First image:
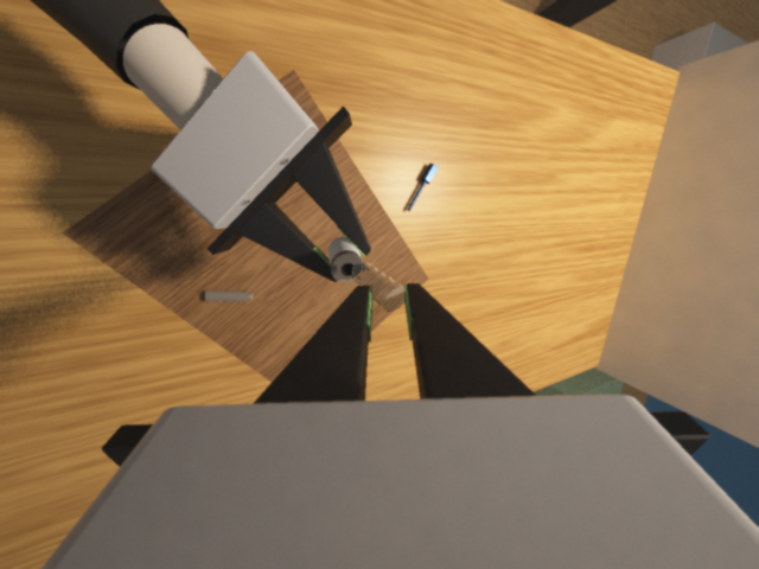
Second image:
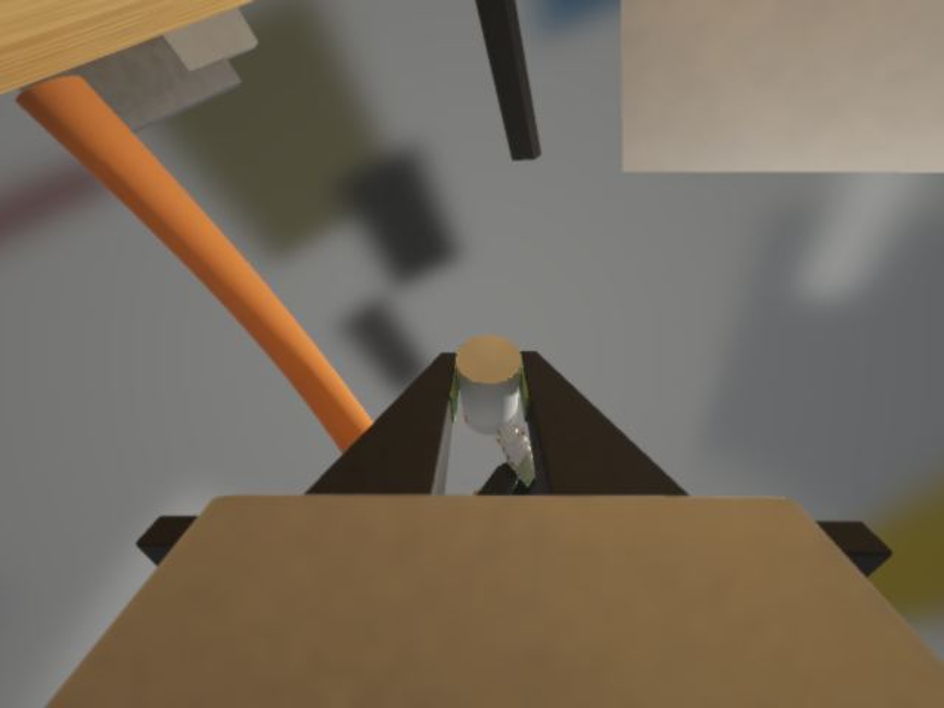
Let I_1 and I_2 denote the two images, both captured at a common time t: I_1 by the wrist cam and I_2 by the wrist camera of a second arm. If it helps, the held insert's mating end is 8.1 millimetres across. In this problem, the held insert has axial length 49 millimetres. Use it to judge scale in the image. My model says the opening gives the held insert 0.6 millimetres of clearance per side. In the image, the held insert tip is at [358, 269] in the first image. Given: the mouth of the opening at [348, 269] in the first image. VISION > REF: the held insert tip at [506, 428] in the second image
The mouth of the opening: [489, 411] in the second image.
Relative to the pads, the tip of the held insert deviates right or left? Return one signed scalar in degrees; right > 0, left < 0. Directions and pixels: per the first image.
-25
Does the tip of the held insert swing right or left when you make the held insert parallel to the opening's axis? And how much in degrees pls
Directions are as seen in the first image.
13° right
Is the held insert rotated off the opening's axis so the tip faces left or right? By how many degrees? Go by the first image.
13° left
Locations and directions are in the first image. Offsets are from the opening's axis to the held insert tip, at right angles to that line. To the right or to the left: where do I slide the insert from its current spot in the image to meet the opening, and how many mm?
To the left, 6 mm
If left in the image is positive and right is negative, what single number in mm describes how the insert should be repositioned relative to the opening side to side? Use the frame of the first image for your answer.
+6 mm
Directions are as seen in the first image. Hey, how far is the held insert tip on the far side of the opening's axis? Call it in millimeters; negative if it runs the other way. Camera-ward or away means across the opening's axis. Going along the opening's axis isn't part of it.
-4
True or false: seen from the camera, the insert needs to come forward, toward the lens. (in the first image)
False
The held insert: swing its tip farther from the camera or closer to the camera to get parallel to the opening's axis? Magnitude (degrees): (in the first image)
7° closer
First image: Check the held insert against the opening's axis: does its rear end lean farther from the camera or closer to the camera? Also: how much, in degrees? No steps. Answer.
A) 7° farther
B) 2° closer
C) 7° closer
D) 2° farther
C
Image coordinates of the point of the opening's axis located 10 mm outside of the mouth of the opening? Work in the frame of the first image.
[350, 276]
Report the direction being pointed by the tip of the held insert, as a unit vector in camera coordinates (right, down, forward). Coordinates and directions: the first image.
[-0.40, -0.31, 0.86]
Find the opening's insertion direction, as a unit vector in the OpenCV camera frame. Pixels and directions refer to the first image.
[-0.22, -0.48, 0.85]
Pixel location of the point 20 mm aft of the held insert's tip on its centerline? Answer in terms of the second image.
[515, 448]
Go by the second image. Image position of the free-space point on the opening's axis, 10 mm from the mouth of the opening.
[489, 423]
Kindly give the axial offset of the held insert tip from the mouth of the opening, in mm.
13
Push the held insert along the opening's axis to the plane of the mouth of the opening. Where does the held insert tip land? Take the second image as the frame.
[507, 413]
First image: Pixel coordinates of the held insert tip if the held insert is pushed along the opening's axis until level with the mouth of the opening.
[355, 261]
